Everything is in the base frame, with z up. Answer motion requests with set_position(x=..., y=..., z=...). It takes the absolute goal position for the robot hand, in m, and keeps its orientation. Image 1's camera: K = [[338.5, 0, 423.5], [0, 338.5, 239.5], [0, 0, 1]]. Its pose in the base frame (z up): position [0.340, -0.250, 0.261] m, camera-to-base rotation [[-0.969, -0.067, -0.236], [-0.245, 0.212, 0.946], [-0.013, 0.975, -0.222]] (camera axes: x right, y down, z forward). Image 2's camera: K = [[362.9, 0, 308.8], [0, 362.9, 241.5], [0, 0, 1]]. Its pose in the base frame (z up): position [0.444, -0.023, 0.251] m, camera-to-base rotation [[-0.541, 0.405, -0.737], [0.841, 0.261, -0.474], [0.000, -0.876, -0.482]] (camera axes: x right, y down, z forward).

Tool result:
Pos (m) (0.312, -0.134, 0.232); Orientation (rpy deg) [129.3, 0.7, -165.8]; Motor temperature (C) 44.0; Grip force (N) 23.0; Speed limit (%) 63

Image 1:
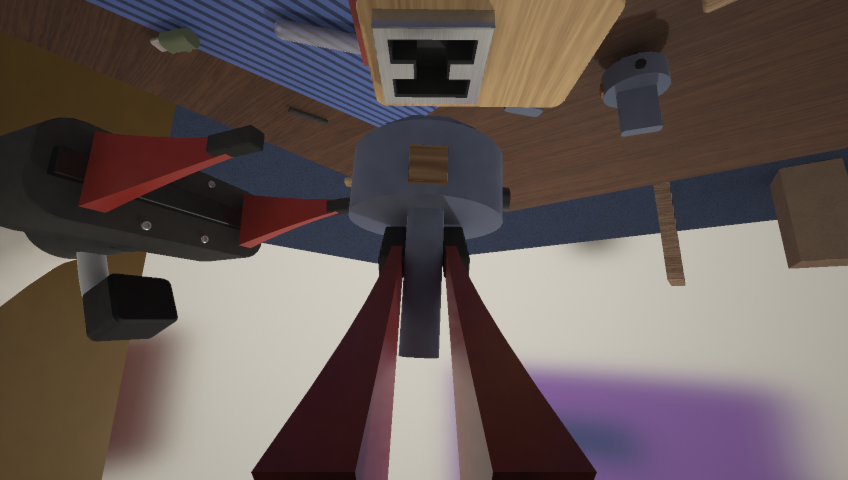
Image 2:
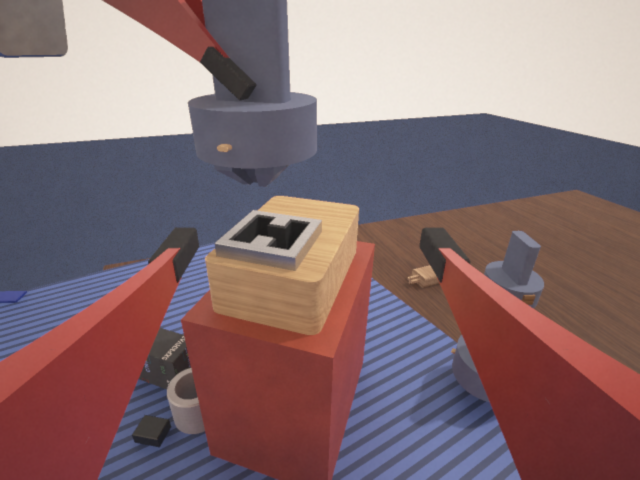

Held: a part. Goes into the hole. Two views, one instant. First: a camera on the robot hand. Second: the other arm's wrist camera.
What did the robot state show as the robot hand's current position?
(0.312, -0.134, 0.232)

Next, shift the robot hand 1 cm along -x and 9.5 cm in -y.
set_position(x=0.302, y=-0.229, z=0.232)
